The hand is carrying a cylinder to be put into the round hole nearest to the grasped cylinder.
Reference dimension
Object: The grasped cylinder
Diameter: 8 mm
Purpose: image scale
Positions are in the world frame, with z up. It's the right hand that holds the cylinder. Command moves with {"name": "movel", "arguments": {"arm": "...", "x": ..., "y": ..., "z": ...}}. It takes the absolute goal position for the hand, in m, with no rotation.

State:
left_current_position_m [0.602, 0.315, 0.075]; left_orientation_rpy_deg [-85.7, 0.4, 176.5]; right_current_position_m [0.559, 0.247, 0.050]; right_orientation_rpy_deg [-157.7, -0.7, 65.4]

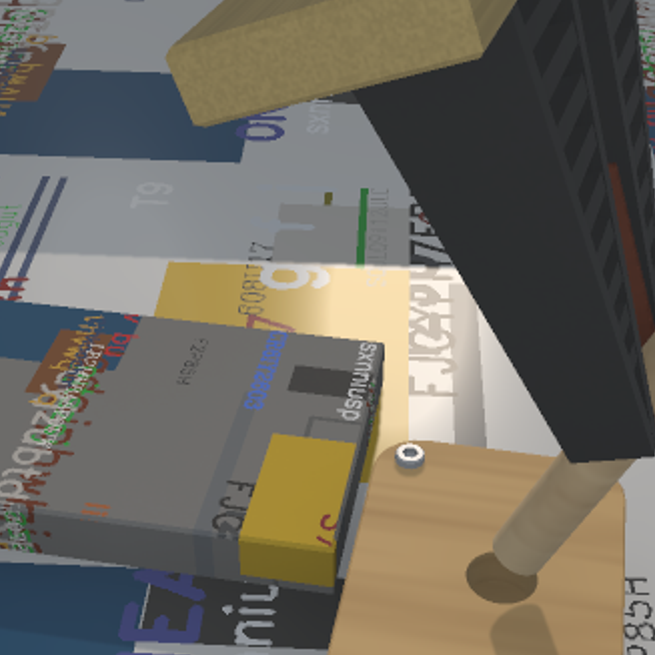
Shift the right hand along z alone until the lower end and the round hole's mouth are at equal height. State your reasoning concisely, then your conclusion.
Now at [0.559, 0.247, 0.050]
Move by [0.000, 0.000, -0.006]
x: 0.559 + 0.000 = 0.559
y: 0.247 + 0.000 = 0.247
z: 0.050 - 0.006 = 0.044
Final answer: {"name": "movel", "arguments": {"arm": "right", "x": 0.559, "y": 0.247, "z": 0.044}}
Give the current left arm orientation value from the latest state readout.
[-85.7, 0.4, 176.5]
